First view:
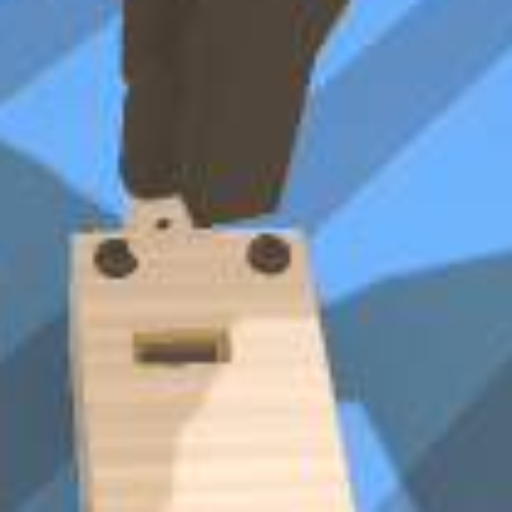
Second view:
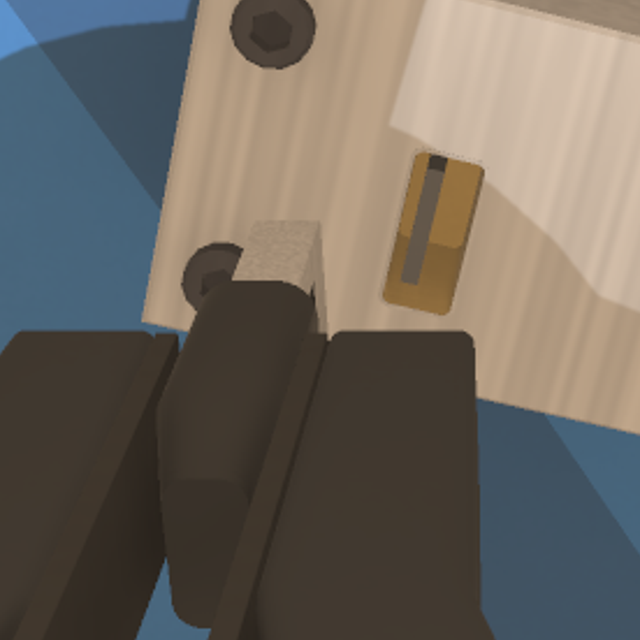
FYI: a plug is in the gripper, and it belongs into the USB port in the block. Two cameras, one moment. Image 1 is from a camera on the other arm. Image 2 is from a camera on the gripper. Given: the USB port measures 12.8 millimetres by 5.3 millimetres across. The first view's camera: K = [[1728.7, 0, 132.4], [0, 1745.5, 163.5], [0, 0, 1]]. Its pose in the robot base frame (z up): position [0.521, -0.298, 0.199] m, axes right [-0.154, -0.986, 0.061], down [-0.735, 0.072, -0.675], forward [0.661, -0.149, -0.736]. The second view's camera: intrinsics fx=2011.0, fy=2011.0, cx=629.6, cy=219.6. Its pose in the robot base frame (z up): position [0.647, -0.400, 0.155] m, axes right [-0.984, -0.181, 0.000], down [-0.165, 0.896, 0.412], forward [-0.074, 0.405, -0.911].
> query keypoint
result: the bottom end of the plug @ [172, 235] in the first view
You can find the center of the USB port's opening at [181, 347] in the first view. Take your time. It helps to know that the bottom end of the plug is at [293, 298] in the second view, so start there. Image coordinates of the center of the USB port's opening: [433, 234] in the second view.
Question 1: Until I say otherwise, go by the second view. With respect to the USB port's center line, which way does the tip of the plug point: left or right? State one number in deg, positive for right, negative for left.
0
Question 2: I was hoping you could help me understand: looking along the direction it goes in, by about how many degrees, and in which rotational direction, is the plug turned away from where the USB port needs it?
15° counterclockwise
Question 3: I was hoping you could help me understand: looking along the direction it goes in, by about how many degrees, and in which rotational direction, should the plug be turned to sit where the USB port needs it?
15° clockwise
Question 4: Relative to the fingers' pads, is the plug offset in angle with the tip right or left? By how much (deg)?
0°
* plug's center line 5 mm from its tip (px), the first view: [175, 210]
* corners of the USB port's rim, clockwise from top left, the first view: [130, 332], [228, 329], [232, 362], [133, 365]
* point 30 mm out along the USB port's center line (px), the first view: [202, 191]
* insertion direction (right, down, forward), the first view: [-0.06, 0.67, 0.74]
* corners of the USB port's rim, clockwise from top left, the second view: [416, 149], [486, 166], [448, 316], [380, 301]
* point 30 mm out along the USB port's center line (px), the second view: [388, 441]
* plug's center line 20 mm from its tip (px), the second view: [244, 448]
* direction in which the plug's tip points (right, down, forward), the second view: [-0.01, -0.41, 0.91]
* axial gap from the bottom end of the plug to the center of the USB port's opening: 1.22 cm
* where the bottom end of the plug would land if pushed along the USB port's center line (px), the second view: [318, 224]
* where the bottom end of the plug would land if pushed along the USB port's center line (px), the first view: [165, 296]
